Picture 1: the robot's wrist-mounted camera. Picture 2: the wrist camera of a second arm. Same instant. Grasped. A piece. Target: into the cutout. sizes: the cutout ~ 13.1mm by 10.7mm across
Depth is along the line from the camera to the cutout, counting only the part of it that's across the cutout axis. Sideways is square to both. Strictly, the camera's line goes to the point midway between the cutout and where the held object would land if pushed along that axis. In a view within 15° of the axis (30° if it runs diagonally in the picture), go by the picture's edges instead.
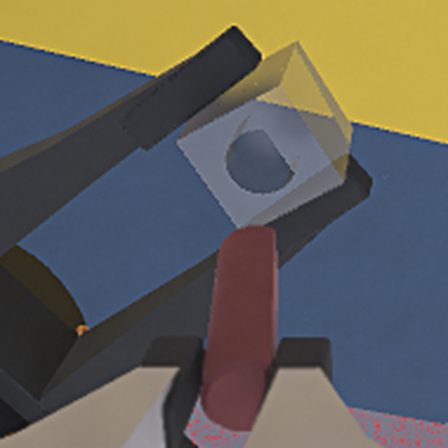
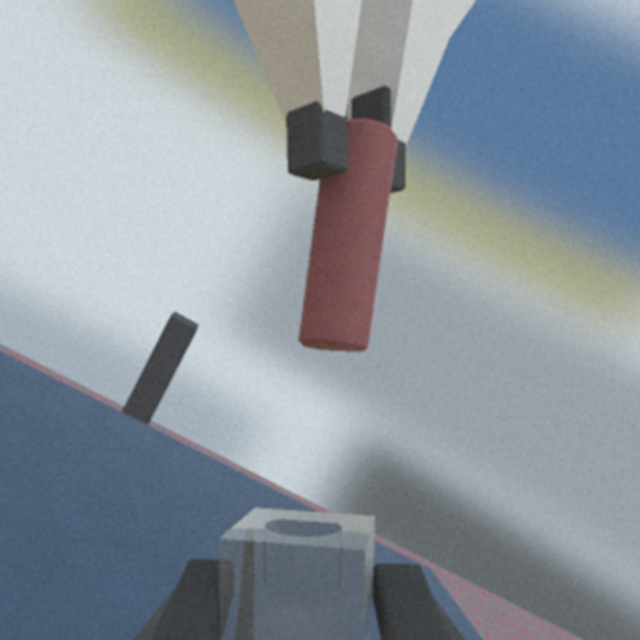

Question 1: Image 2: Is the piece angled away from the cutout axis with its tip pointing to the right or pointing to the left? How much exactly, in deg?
Left, 6°

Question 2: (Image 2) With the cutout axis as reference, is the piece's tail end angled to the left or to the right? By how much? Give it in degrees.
Right, 6°

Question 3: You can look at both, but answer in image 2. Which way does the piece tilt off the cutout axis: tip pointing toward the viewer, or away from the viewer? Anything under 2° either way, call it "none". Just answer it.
Toward

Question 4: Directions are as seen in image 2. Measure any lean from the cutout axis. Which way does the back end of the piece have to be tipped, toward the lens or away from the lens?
Toward the lens

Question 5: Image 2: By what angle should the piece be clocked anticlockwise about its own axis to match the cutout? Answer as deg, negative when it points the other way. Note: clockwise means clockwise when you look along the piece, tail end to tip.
29

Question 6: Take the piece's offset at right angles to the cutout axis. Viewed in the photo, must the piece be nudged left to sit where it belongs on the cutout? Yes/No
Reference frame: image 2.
Yes

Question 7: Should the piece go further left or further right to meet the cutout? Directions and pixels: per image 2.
left
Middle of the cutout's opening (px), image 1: (261, 162)
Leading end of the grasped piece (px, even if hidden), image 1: (255, 253)
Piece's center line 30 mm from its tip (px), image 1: (247, 378)
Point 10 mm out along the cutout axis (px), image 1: (252, 185)
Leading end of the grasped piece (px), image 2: (332, 349)
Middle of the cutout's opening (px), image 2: (303, 526)
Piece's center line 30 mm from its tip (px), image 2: (358, 160)
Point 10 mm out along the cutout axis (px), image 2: (304, 468)
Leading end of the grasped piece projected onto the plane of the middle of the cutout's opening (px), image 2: (327, 525)
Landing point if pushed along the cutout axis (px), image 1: (280, 174)
